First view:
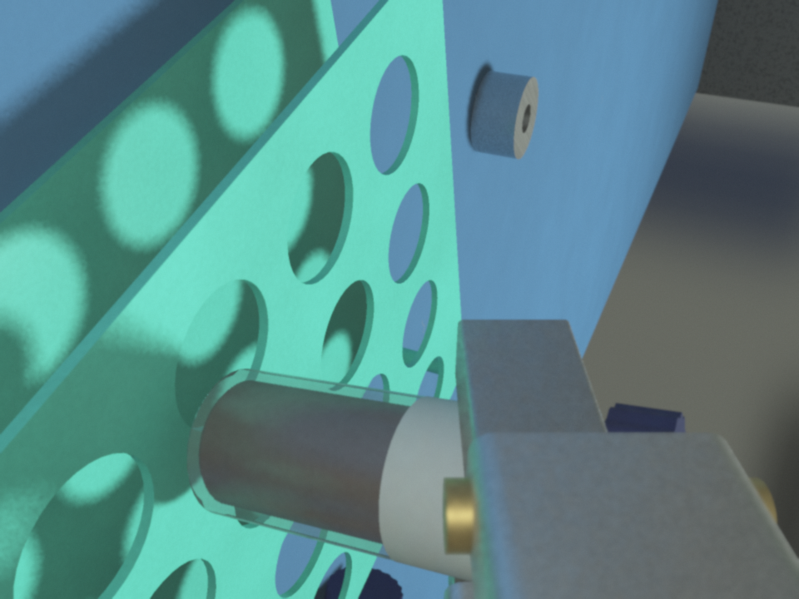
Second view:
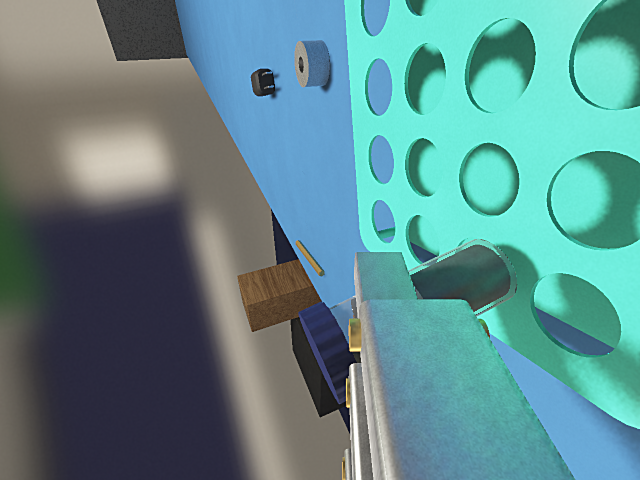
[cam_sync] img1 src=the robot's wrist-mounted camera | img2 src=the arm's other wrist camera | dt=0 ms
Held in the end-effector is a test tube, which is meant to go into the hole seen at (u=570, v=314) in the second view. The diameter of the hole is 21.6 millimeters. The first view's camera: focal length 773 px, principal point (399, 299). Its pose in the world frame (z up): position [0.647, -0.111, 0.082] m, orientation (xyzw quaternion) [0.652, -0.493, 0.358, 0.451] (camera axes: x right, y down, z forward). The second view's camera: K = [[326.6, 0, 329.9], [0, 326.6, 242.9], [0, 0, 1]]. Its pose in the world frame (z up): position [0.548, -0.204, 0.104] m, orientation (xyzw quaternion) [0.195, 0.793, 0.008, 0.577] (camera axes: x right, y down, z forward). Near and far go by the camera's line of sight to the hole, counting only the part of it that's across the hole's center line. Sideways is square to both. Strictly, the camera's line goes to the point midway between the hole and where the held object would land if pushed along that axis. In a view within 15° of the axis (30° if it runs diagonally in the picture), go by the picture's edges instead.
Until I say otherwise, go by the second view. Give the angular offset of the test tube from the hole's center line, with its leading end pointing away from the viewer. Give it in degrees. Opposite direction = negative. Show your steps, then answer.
If it were straight, the test tube would be seen about 47° from end-on
It's seen about 55° from end-on
Its back end leans 55 - 47 = 8° away from the viewer, so its leading end points toward the viewer
Answer: -8
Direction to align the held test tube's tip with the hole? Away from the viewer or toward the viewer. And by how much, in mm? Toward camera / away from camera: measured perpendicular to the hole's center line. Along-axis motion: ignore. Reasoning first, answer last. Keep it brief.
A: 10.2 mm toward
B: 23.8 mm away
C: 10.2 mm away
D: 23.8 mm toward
The second view: leading end at (491, 268), hole at (570, 314)
The first view: leading end at (231, 439), hole at (91, 544)
Let g be the gap along the axis, d the offset away from the second view's camera, and s the offset downward in the second view
s ≈ -18.4 mm
In the second view it looks 8.9 mm out along the axis: 0.66 g + 0.75 d + 0.1 s = 8.9
In the first view it looks 9.5 mm out along the axis: 0.83 g - 0.3 d - 0.47 s = 9.5
Solving: g = 4.7 mm, d = 10.2 mm
Answer: A
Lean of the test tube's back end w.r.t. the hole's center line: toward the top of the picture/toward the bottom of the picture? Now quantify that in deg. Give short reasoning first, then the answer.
Leading end at (491, 268)
50 mm back along its center line: (339, 345)
If it were straight, that would be at (336, 322)
The difference has a component of 19.8 px toward the bottom of the picture
At about 4.14 px/mm, that's 19.8 / 4.14 = 4.8 mm
Its back end leans asin(4.8 / 50) = 6° that way, so its leading end points toward the top of the picture
Answer: down, 6 degrees
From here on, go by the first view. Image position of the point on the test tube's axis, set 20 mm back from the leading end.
(361, 466)
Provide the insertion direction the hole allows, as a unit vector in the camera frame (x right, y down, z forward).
[-0.91, -0.24, 0.34]
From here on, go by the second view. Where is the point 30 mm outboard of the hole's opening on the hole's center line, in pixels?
(479, 357)
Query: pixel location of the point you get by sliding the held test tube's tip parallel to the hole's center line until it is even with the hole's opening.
(503, 263)
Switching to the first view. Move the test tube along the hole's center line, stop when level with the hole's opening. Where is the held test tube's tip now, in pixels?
(202, 429)
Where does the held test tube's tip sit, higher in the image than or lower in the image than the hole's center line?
higher
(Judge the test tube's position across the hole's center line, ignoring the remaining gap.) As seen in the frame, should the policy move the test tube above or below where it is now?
Below
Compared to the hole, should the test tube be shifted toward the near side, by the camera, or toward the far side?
Toward the near side, 12.0 mm.
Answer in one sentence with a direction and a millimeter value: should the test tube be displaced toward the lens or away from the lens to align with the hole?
It should be displaced 12.0 mm toward the lens.
